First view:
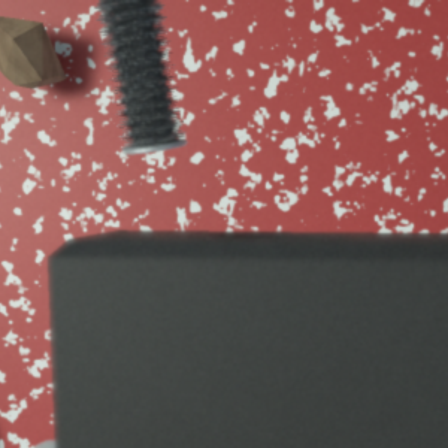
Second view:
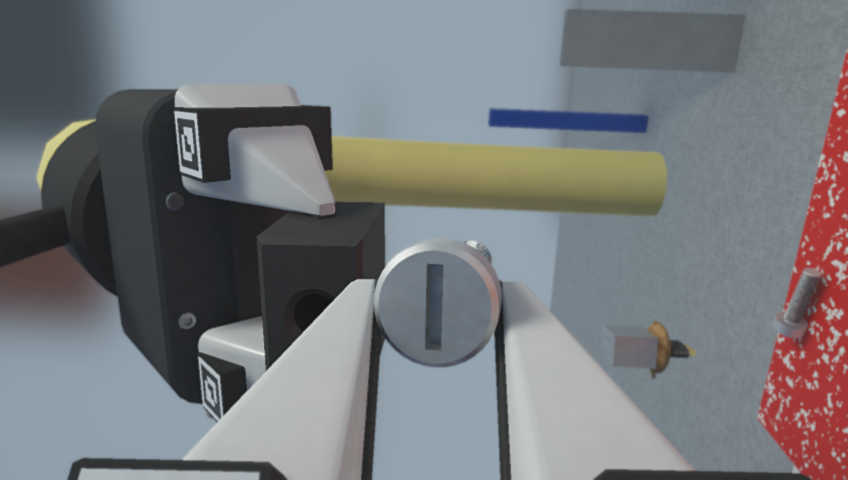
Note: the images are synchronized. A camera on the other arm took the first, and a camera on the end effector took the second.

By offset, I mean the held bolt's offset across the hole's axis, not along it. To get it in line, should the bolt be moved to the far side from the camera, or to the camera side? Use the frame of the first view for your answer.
To the camera side, 32 mm.
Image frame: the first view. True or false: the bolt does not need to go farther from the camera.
True
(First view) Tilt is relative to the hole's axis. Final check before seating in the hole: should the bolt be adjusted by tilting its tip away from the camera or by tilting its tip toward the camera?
It should be adjusted by tilting its tip 7° toward the camera.
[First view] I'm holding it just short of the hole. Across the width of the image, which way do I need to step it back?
To the right.
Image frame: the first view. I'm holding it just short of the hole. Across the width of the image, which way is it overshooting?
To the left.
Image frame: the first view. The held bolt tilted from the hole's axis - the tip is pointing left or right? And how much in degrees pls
right, 9°
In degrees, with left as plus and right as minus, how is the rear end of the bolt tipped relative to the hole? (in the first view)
+9°
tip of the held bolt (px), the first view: (155,149)
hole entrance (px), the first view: (278,235)
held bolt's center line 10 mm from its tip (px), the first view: (139,60)
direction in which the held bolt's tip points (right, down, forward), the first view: [0.13, 0.94, 0.31]
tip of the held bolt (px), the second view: (470,262)
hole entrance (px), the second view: (314,318)
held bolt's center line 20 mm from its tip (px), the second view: (454,281)
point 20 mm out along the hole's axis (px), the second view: (286,363)
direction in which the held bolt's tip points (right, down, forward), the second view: [0.19, -0.11, 0.98]
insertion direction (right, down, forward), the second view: [0.06, -0.25, 0.97]
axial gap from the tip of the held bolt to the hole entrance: 0.9 cm
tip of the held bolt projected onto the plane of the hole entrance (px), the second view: (469,249)
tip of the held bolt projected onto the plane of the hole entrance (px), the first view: (156,223)
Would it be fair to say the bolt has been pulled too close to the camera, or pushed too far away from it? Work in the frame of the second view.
pulled
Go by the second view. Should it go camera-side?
No.
